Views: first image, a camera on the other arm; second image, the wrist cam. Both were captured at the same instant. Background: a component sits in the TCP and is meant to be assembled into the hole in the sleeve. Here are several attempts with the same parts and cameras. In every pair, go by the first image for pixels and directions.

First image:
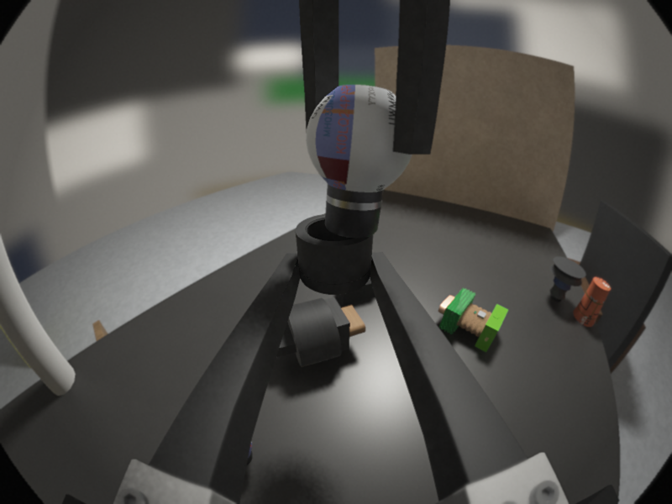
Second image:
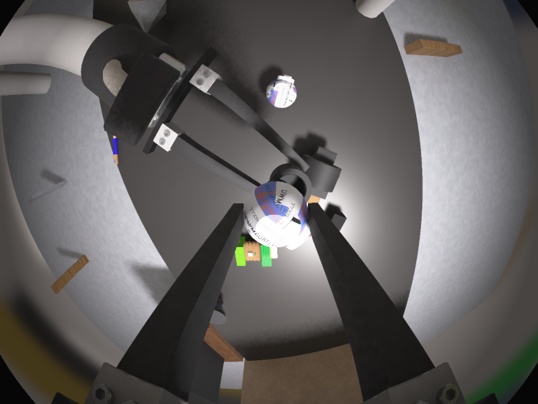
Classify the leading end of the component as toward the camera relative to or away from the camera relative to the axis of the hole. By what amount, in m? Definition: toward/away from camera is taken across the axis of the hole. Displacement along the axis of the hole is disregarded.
0.0079 m toward
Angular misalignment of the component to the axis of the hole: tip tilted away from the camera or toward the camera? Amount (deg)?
2 degrees toward
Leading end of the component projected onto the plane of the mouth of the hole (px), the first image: [350, 235]
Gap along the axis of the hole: 0.0038 m

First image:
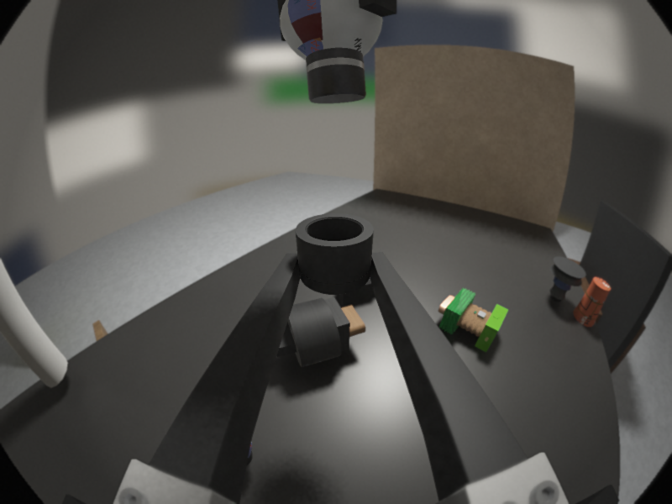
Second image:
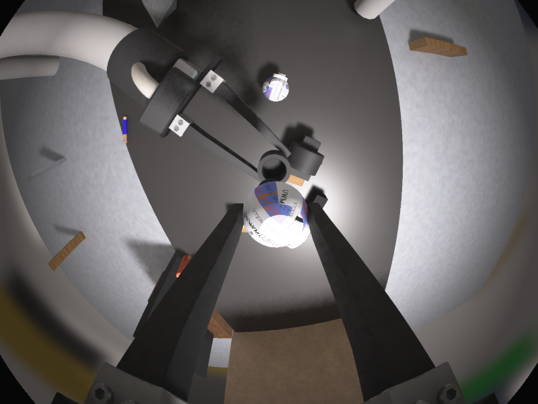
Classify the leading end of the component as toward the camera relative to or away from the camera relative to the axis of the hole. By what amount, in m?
0.0018 m toward
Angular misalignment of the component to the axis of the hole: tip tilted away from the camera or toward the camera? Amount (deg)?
4 degrees toward
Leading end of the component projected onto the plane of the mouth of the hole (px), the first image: [337, 229]
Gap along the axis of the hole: 0.0537 m

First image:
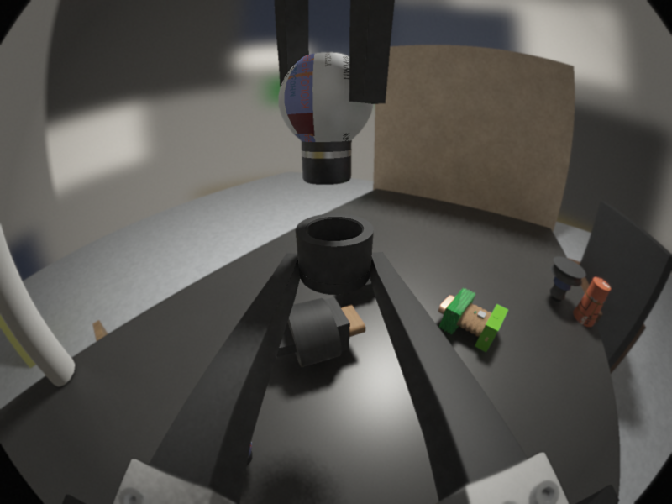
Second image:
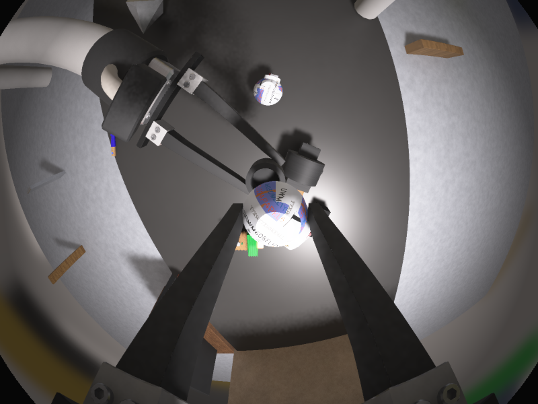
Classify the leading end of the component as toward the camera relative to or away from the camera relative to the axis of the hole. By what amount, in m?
0.0083 m away
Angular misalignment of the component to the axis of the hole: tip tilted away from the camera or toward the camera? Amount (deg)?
0 degrees
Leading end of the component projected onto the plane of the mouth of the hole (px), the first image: [327, 220]
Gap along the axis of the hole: 0.0197 m

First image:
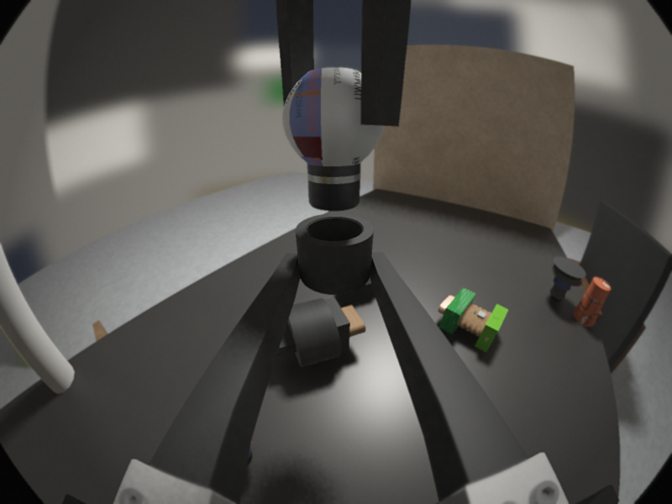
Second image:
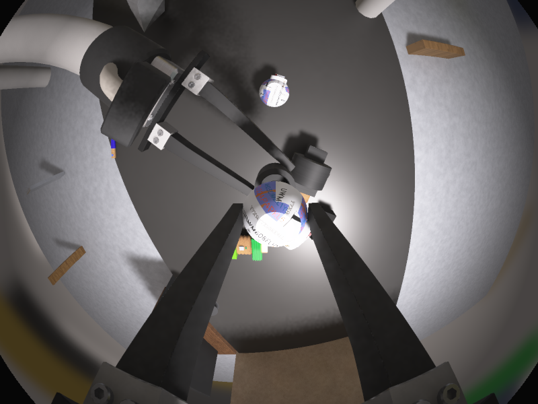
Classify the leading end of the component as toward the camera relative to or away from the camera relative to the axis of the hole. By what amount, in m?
0.0000 m
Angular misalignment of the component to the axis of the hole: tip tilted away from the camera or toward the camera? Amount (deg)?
0 degrees
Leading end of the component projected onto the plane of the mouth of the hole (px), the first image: [334, 227]
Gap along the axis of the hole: 0.0114 m

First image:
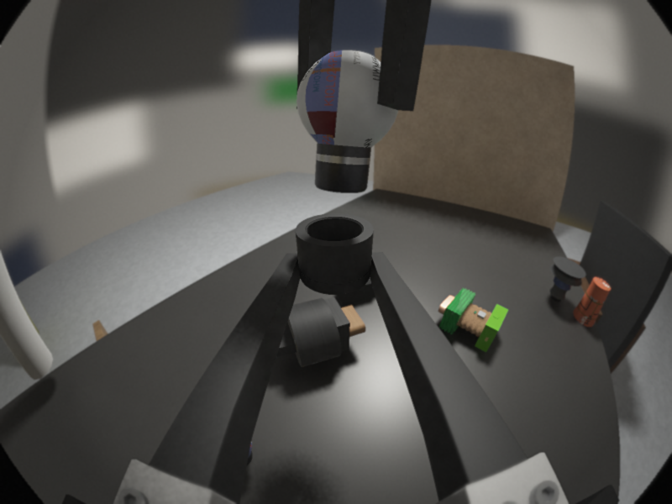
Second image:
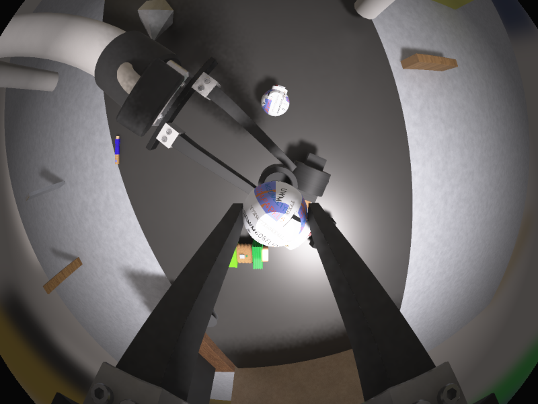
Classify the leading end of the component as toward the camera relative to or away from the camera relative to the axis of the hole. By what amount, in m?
0.0009 m toward
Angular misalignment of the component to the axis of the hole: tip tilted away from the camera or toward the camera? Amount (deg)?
3 degrees toward
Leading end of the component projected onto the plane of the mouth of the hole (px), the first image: [340, 228]
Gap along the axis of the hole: 0.0183 m
